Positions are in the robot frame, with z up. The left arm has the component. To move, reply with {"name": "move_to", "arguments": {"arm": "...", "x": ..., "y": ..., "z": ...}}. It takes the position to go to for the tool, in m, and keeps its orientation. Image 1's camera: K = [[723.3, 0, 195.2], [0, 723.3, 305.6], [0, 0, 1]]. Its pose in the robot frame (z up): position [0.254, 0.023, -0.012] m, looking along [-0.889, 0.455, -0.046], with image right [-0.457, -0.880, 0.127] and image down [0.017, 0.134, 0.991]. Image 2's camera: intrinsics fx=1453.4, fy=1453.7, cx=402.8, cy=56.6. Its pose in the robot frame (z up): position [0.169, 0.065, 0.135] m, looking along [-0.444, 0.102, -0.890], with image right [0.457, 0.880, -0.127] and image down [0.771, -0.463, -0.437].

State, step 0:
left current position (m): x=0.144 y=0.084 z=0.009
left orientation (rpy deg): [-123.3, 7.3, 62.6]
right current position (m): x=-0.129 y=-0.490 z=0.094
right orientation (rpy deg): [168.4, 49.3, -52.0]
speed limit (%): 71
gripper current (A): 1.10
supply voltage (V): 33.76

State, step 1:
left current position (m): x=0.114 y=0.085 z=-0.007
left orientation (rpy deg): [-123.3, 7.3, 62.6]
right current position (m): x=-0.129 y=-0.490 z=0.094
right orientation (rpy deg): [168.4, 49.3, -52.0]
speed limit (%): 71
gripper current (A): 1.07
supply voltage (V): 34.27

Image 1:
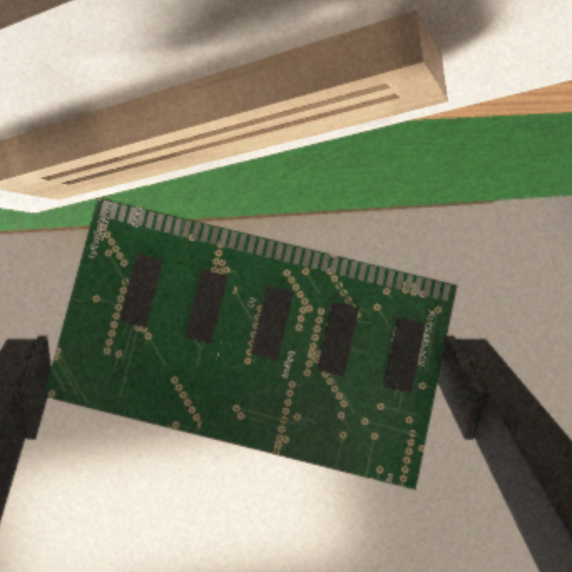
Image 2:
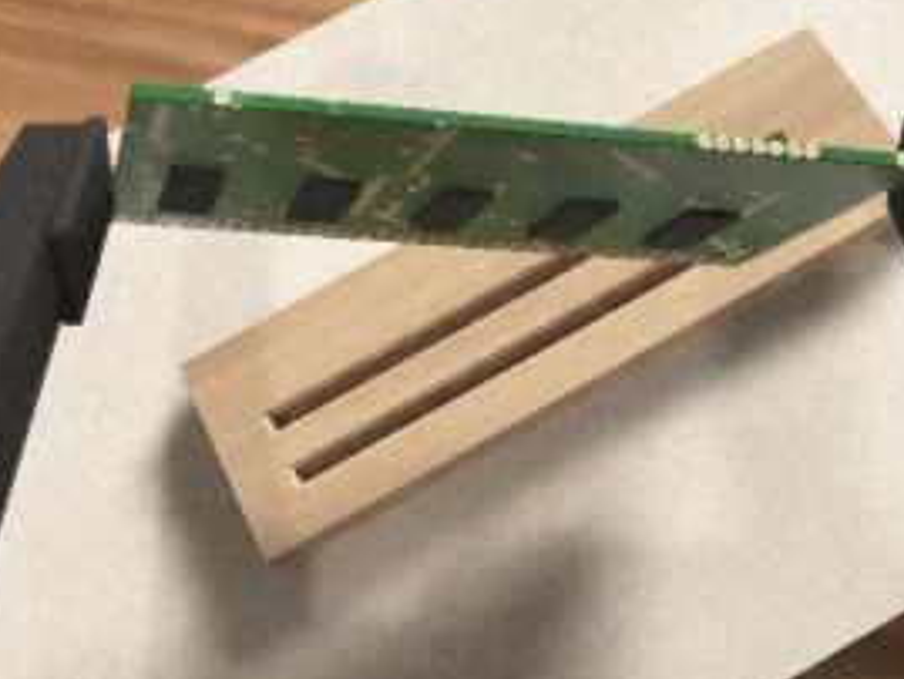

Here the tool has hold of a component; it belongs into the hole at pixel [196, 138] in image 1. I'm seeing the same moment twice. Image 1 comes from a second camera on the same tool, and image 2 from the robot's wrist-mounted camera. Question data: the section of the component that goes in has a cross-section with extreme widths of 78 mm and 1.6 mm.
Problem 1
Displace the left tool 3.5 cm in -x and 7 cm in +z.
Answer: {"name": "move_to", "arguments": {"arm": "left", "x": 0.079, "y": 0.085, "z": 0.063}}
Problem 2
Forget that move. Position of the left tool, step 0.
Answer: x=0.144 y=0.084 z=0.009
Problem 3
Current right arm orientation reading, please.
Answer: [168.4, 49.3, -52.0]
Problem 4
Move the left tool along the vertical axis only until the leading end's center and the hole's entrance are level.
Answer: {"name": "move_to", "arguments": {"arm": "left", "x": 0.114, "y": 0.085, "z": -0.030}}
